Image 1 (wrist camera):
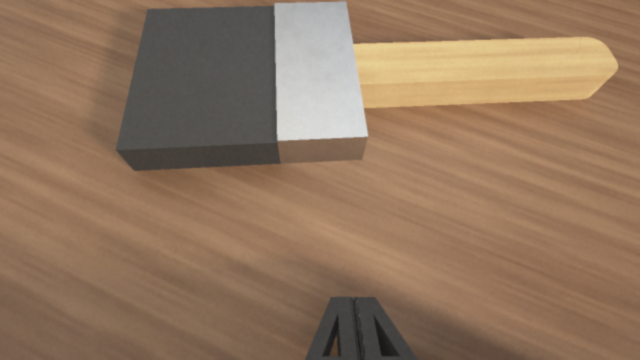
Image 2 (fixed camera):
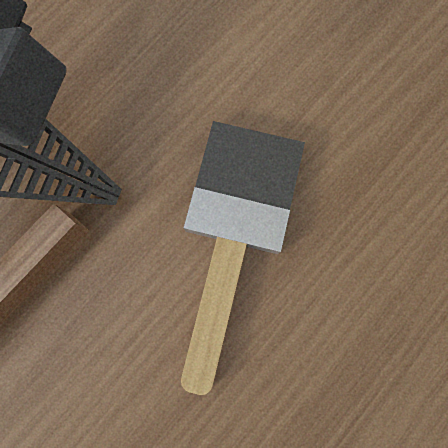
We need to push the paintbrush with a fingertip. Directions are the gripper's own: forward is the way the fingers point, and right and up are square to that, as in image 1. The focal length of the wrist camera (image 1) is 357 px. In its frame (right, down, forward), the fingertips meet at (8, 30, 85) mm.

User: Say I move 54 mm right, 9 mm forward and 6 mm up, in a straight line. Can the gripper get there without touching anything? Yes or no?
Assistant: No

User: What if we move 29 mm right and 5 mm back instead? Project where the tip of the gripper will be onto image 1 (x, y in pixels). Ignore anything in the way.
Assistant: (481, 322)

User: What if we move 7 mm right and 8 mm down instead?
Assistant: (378, 331)
